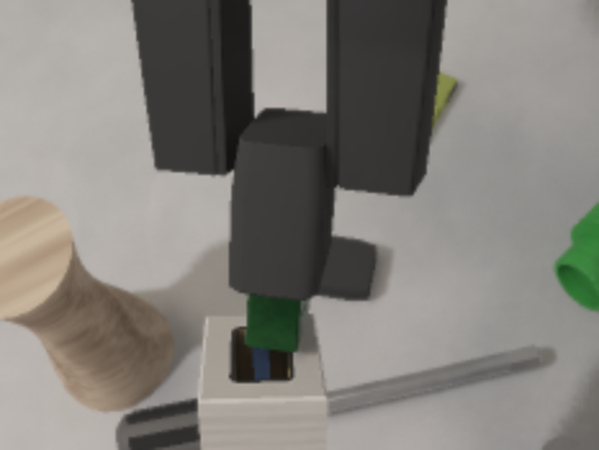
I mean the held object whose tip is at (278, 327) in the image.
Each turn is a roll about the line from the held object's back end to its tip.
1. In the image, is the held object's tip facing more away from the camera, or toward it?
away

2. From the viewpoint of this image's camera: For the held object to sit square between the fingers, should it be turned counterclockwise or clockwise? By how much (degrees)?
clockwise, 11°

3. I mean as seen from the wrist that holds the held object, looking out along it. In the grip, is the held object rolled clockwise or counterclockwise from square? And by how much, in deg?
counterclockwise, 11°

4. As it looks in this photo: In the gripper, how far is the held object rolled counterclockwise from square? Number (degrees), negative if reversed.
11
